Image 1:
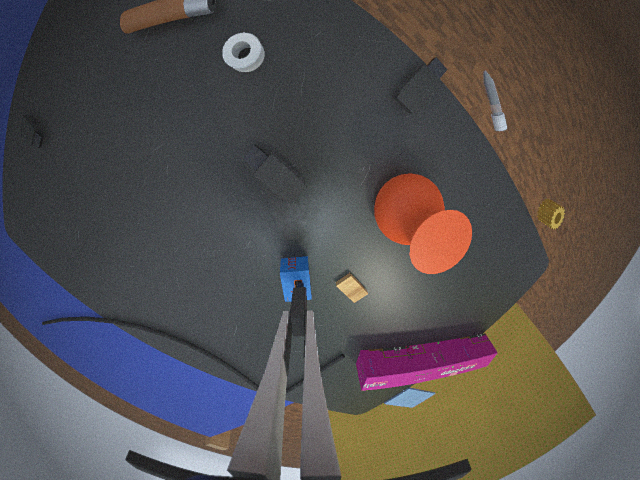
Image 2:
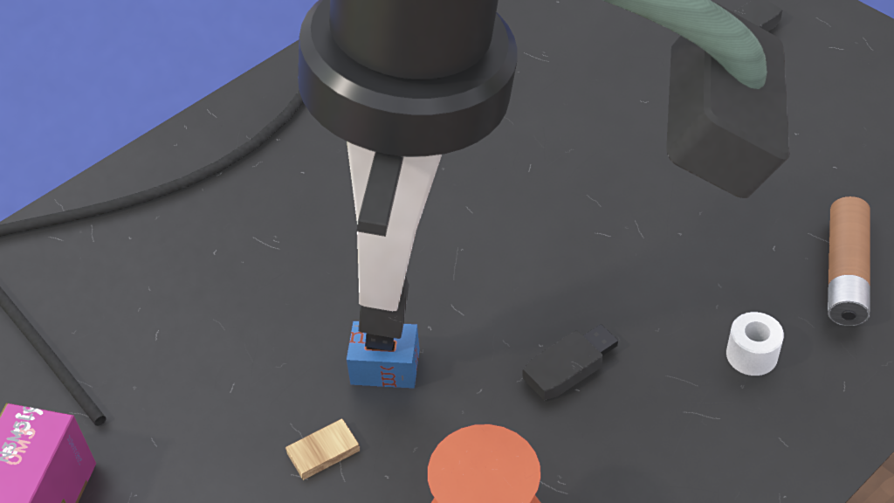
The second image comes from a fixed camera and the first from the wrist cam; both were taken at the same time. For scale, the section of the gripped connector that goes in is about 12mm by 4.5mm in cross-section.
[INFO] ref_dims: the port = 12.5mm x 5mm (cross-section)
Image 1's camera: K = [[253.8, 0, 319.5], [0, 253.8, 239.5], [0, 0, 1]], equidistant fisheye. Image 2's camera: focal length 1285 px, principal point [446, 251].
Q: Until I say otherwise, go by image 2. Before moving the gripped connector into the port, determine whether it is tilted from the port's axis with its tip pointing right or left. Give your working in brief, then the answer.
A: Tip at [379, 345]
20 mm back along its center line: [382, 316]
If it were straight, that would be at [375, 317]
The difference has a component of 7.1 px right
At about 2.34 px/mm, that's 7.1 / 2.34 = 3.0 mm
Its back end leans asin(3.0 / 20) = 9° that way, so its tip points left
=> left
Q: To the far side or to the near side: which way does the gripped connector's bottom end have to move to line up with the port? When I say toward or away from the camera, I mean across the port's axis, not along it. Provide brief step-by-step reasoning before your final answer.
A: Image 2: tip at [379, 345], port at [380, 345]
Image 1: tip at [301, 289], port at [298, 287]
Let g be the gap along the axis, d the offset away from image 2's camera, and s the offset to the right in image 2
s ≈ -0.7 mm
In image 2 it looks 0.1 mm out along the axis: 0.6 g + 0.8 d = 0.1
In image 1 it looks 1.7 mm across the axis (right is positive): -0.95 d - 0.31 s = 1.7
Solving: g = 2.2 mm, d = -1.6 mm
=> far side
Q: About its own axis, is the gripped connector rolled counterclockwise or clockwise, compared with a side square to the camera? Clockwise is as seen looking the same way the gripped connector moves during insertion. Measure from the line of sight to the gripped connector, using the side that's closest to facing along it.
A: clockwise
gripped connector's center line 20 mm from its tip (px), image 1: [299, 304]
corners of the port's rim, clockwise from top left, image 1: [294, 280], [301, 280], [302, 292], [296, 293]
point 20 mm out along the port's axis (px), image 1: [299, 305]
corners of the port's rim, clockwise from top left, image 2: [367, 340], [395, 341], [394, 350], [365, 349]
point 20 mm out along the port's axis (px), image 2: [377, 317]
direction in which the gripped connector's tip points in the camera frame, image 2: [-0.11, 0.68, 0.73]
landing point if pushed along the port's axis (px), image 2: [379, 348]
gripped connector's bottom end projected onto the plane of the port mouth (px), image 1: [301, 287]
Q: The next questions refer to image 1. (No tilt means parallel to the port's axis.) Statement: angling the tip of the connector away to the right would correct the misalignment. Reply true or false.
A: false
